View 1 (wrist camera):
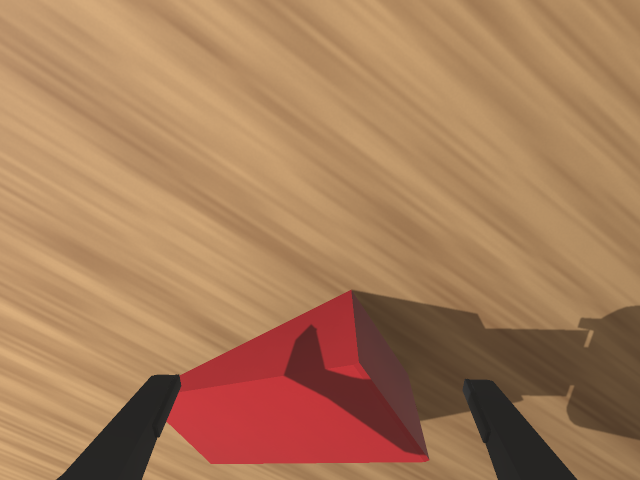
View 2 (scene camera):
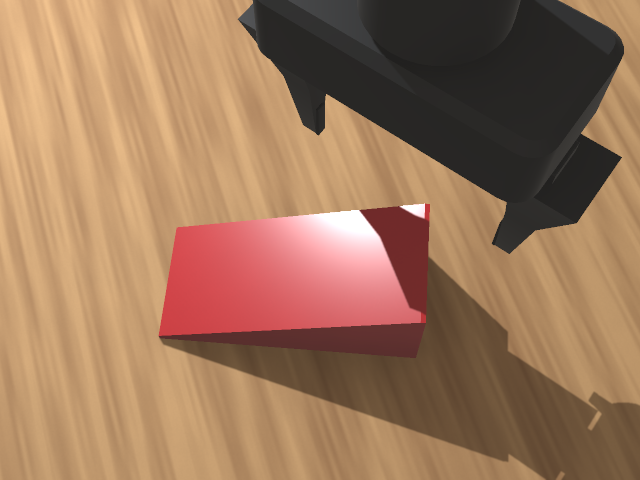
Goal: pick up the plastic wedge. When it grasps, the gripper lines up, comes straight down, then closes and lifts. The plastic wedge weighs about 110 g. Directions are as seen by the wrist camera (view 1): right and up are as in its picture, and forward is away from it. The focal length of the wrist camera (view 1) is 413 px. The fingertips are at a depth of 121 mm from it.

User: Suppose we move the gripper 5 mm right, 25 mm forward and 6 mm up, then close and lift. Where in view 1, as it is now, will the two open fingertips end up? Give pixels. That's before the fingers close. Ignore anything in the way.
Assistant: (218, 338) and (452, 341)

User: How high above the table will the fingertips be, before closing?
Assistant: 23 mm

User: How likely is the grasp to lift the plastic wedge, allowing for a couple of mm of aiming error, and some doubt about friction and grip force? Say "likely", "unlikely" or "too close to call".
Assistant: unlikely

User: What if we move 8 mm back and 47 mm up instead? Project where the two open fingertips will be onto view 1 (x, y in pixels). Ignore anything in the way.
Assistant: (170, 219) and (473, 222)

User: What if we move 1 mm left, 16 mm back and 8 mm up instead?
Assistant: (156, 368) and (482, 373)
